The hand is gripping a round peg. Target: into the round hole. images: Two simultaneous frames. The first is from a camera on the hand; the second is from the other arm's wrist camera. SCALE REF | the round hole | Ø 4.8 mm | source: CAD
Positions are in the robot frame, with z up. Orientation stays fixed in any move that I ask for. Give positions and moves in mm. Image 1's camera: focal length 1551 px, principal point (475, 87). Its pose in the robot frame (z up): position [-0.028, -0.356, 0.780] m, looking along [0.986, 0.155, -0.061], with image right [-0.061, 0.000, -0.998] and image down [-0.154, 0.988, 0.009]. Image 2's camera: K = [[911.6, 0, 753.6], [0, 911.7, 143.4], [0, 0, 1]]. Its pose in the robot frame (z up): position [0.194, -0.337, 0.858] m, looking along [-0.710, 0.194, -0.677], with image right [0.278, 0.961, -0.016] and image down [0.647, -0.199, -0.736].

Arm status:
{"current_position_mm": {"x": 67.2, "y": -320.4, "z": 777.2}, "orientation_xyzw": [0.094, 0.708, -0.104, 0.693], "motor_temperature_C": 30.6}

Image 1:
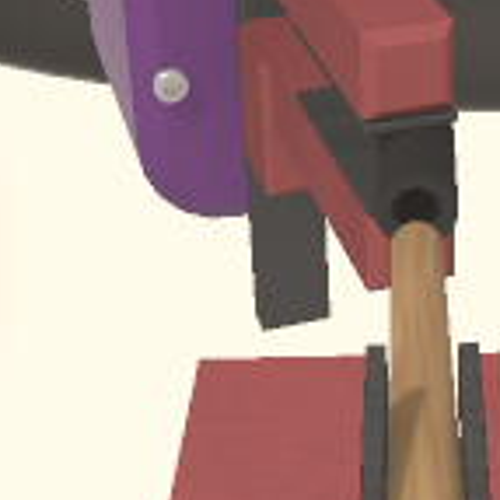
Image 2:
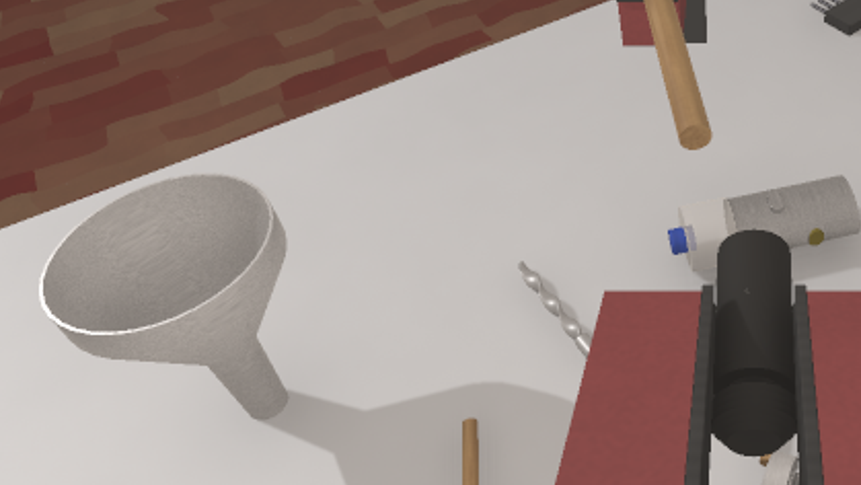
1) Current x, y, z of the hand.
{"x": 67.2, "y": -320.4, "z": 777.2}
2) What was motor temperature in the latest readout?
30.6 C
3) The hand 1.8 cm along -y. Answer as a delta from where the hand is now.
{"x": 0.0, "y": -18.0, "z": 0.0}
